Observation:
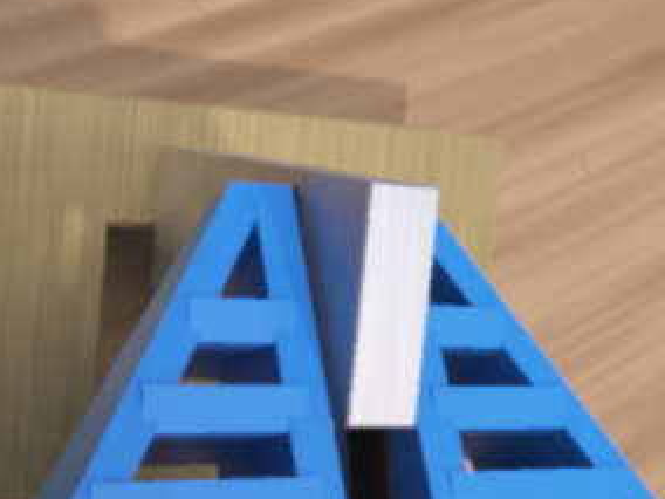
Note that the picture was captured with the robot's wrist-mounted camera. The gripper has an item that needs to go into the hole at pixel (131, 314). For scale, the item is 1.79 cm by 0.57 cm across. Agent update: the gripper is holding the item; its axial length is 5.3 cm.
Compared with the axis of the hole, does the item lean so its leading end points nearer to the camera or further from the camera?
Further
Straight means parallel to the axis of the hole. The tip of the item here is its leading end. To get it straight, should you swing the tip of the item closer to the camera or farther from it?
closer
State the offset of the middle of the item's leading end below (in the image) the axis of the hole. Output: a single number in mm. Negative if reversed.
-10
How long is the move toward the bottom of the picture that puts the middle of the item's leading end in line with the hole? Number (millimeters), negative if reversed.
10
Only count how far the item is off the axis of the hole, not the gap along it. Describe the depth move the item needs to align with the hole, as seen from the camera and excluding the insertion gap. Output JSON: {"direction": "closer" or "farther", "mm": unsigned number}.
{"direction": "closer", "mm": 2}
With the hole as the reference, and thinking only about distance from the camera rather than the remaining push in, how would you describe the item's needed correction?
Closer to the camera
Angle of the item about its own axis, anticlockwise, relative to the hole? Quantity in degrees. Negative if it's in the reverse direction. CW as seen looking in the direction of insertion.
0
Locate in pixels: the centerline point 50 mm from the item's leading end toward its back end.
(375, 300)
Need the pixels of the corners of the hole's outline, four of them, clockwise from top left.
(109, 226), (166, 228), (152, 399), (96, 402)
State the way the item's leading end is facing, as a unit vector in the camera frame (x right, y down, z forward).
[-0.44, -0.13, 0.89]
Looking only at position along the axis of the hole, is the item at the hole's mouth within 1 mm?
Yes
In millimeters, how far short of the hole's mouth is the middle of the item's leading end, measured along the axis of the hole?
1 mm
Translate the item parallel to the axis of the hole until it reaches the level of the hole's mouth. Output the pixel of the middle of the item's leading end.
(177, 227)
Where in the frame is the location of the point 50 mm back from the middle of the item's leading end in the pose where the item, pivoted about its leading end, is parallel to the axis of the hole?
(484, 301)
